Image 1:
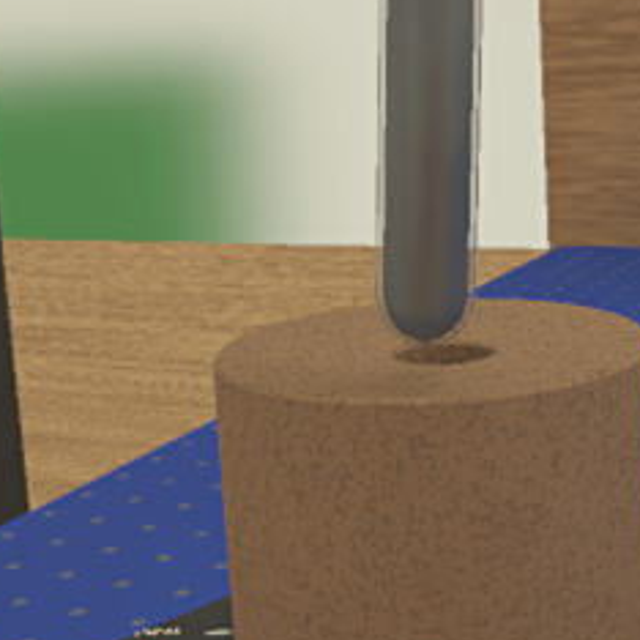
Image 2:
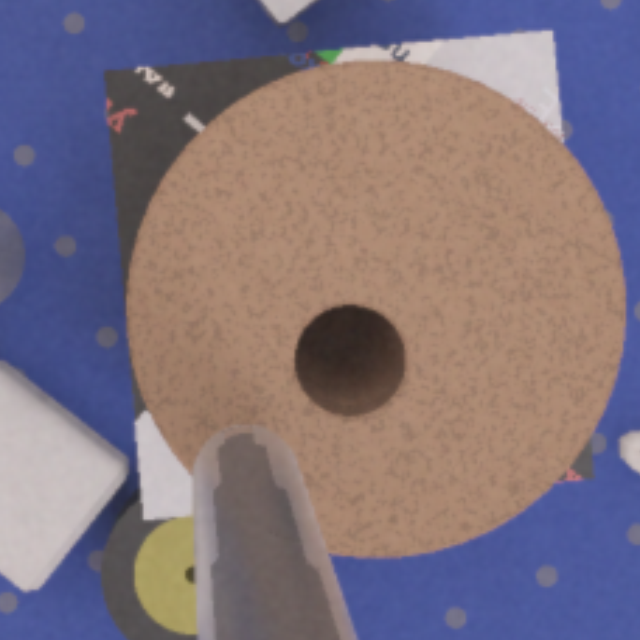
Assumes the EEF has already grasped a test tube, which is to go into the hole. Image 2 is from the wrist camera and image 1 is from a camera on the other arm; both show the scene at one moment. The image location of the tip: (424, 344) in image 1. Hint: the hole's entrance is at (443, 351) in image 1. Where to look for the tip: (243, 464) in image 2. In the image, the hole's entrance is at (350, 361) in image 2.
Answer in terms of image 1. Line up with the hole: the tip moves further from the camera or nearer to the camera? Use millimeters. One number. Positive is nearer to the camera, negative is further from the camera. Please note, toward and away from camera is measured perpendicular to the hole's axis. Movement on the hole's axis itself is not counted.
-20.8
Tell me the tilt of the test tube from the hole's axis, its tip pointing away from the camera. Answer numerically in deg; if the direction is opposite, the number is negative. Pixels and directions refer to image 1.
-1
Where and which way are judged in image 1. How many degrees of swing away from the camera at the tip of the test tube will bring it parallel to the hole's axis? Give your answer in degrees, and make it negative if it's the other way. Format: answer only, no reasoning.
1
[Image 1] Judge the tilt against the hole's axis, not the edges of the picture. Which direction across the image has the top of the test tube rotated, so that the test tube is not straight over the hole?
Right
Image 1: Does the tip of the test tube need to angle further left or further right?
Further right
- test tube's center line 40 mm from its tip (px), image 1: (429, 74)
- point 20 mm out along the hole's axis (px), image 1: (437, 231)
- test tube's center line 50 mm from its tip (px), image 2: (269, 605)
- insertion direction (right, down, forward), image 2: [-0.01, 0.01, 1.00]
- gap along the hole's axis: 6.1 mm
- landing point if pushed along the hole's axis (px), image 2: (243, 453)
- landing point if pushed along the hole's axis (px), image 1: (426, 384)
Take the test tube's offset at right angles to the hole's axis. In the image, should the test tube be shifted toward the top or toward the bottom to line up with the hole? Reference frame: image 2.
Toward the top
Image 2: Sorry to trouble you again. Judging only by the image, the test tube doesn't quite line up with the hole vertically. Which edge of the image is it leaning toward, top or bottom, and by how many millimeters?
Bottom, 13.7 mm
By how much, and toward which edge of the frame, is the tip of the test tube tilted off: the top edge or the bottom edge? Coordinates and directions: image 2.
2° toward the top edge
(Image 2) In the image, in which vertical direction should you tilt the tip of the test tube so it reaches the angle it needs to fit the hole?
Down
